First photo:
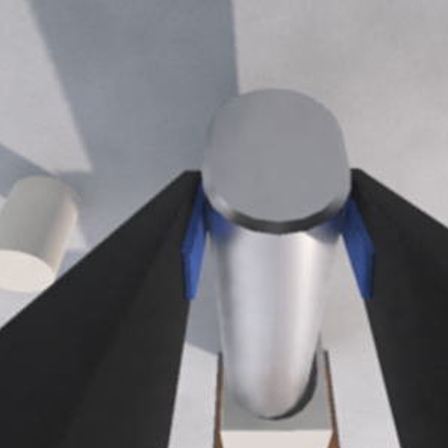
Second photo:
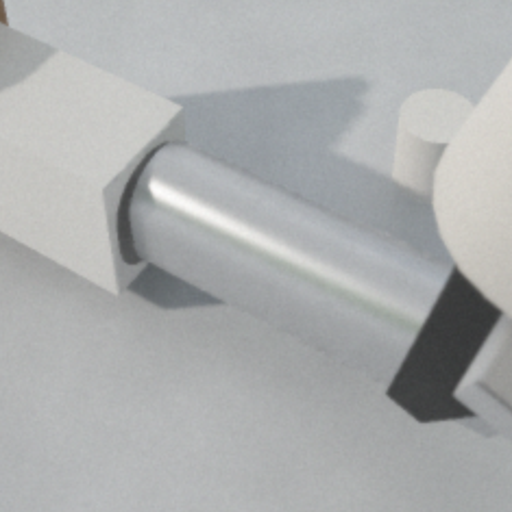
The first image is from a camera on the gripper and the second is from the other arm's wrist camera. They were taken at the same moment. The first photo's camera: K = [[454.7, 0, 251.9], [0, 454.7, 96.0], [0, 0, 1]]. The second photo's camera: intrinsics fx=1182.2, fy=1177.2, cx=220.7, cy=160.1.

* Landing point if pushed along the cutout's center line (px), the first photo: [266, 355]
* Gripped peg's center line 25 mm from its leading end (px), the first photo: [268, 312]
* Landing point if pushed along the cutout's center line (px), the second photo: [156, 197]
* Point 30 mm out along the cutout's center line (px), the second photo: [272, 265]
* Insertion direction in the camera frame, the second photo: [-0.83, -0.40, 0.39]
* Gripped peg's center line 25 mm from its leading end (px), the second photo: [258, 247]
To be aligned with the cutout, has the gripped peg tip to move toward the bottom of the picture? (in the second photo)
Yes
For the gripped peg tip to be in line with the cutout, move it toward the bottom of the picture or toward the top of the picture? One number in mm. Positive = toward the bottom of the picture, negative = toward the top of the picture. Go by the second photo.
2
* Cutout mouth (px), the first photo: [273, 353]
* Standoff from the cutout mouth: 1 mm
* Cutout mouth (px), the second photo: [151, 204]
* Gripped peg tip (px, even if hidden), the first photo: [266, 354]
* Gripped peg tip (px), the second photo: [159, 198]
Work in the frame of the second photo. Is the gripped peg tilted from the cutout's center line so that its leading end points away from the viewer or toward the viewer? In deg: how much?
2.2° away
